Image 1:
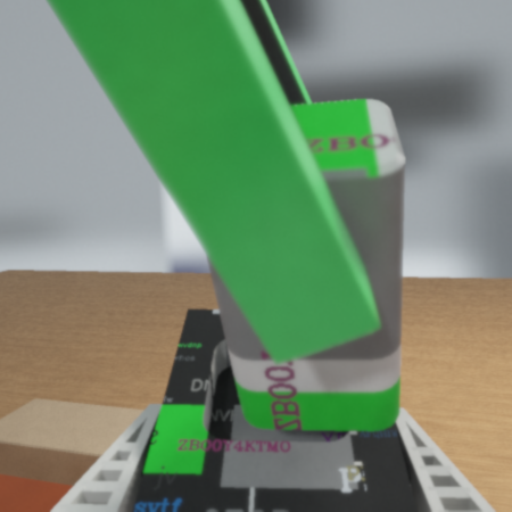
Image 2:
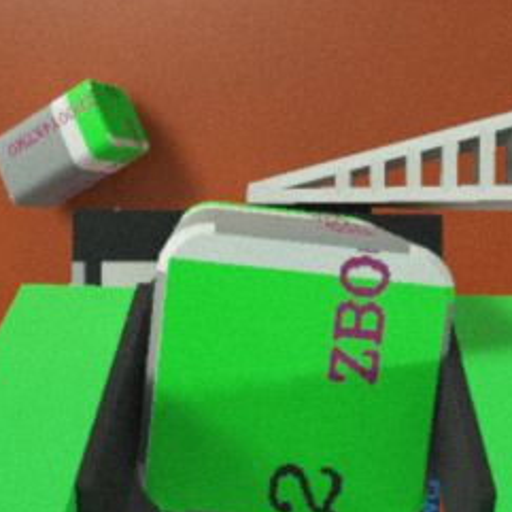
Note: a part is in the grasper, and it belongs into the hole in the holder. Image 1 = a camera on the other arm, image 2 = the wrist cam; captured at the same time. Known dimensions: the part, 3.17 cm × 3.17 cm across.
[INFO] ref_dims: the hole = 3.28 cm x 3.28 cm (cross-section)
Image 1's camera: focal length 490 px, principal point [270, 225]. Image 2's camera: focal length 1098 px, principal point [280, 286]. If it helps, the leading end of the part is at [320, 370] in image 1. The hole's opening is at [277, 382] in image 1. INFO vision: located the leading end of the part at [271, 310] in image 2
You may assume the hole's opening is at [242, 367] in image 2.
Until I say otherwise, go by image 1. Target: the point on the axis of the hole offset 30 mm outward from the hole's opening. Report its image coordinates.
[278, 277]
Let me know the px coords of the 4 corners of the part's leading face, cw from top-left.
[262, 324], [383, 322], [397, 430], [244, 427]
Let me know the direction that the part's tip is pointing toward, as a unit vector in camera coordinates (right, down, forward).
[0.12, 0.85, 0.51]
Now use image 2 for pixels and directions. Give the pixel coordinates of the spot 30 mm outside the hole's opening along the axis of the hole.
[233, 382]
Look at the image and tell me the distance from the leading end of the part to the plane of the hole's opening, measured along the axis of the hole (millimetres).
8.8
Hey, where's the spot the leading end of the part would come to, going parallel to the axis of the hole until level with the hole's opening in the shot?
[272, 309]
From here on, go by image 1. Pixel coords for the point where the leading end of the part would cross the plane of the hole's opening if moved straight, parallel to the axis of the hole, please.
[318, 398]
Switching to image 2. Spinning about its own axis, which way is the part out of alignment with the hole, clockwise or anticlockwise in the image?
It's out clockwise.
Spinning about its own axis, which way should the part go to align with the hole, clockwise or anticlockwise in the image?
It should go anticlockwise.
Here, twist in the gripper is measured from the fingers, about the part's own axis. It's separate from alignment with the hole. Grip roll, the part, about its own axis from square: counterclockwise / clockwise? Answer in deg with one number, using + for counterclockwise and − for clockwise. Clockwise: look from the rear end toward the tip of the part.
-5
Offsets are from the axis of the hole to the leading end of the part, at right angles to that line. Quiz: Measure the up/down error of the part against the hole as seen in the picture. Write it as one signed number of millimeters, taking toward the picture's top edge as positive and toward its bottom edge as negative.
+9.5 mm
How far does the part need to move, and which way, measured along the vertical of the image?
9.5 mm toward the bottom
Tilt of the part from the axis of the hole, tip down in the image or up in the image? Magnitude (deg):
7 deg up
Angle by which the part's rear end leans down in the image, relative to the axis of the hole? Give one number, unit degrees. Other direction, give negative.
7
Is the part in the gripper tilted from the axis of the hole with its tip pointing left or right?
left
